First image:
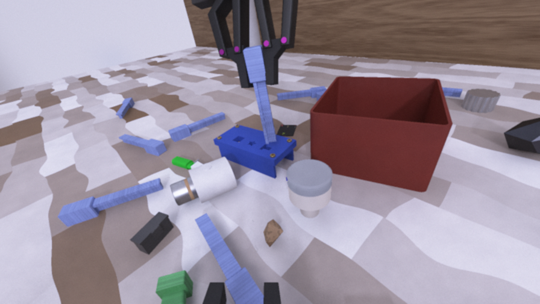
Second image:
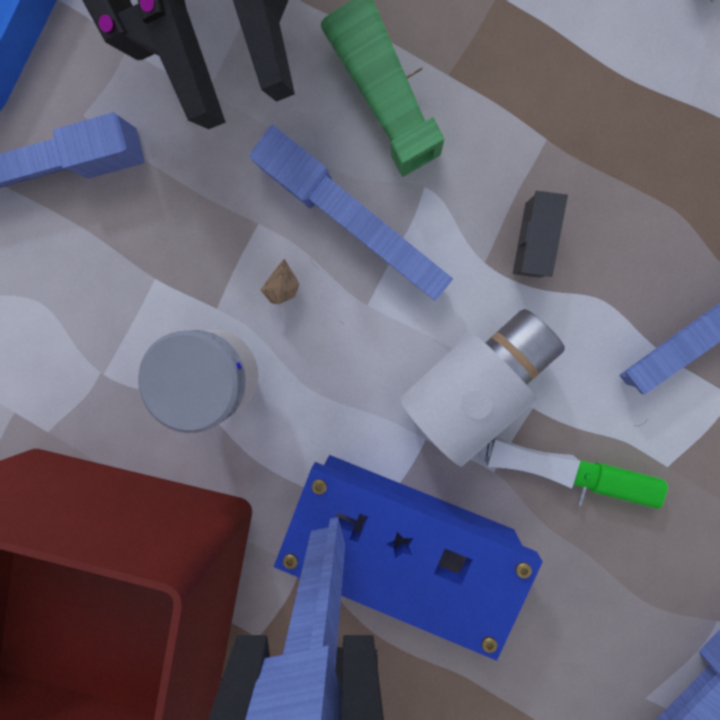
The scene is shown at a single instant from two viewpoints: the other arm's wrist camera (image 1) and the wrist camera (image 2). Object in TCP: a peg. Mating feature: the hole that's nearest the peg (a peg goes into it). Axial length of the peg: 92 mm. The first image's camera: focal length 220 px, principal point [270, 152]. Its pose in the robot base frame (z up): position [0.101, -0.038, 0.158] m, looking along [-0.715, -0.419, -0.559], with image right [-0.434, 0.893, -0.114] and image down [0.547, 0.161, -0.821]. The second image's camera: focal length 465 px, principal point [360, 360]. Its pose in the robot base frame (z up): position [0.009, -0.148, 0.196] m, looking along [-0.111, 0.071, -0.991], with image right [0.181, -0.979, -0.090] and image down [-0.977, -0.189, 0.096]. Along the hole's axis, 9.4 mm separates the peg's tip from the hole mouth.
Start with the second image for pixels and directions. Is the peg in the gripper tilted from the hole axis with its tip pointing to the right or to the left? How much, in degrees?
5° left
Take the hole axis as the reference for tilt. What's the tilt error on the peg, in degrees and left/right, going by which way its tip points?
5° left
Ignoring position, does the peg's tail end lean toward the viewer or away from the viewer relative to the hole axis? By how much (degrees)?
1° away
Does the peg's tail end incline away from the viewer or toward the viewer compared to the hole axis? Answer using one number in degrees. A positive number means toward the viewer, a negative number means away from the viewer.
-1
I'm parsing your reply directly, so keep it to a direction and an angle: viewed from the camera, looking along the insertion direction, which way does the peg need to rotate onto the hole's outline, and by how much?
clockwise 34°
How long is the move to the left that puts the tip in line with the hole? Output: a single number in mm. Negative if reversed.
-6.7
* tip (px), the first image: [271, 140]
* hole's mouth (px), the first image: [266, 147]
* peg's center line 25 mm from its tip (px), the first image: [267, 119]
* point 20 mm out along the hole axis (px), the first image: [264, 131]
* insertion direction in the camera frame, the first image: [0.11, 0.82, 0.56]
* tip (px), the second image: [327, 533]
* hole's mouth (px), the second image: [349, 524]
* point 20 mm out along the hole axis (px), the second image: [342, 550]
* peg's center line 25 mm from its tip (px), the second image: [320, 575]
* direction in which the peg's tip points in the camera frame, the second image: [0.01, -0.14, 0.99]
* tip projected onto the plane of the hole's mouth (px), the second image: [331, 522]
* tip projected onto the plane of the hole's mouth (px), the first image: [272, 148]
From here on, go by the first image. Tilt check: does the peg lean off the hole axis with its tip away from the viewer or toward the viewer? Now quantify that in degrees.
4° toward
